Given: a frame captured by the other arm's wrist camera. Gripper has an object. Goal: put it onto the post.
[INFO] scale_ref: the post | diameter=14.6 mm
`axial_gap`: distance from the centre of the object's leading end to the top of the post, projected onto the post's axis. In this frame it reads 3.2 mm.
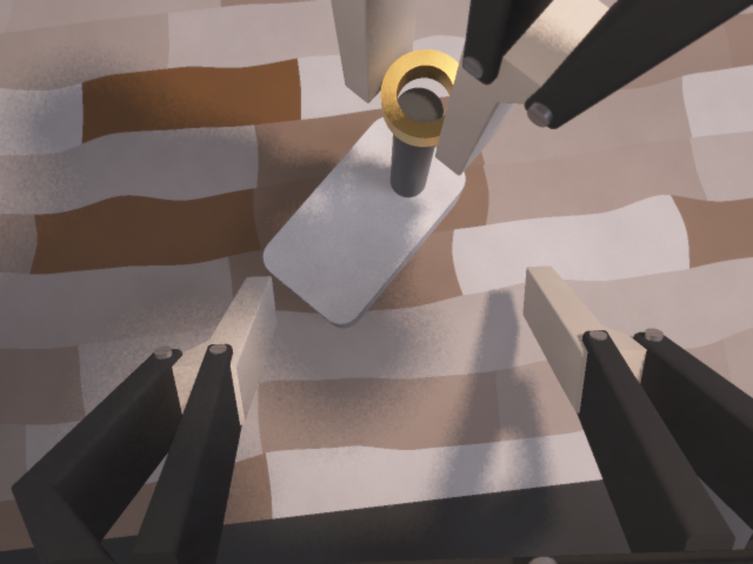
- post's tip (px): [418, 110]
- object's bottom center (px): [423, 105]
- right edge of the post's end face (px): [443, 113]
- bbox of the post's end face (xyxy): [394, 87, 443, 133]
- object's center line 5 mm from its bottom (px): [424, 99]
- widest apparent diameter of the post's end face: 49 px
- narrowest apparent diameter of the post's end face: 46 px
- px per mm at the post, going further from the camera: 3.2
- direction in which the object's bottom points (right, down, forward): [0.04, 0.01, 1.00]
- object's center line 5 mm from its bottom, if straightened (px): [425, 96]
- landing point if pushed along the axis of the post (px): [422, 110]
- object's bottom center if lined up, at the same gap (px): [419, 105]
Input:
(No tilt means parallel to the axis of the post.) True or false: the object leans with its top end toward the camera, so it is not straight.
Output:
True
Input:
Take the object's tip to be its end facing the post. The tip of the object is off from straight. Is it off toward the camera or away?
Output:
away
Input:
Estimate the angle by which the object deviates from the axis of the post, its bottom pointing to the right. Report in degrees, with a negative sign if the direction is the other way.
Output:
0
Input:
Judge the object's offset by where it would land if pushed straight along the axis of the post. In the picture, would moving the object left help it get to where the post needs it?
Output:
Yes
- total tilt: 9°
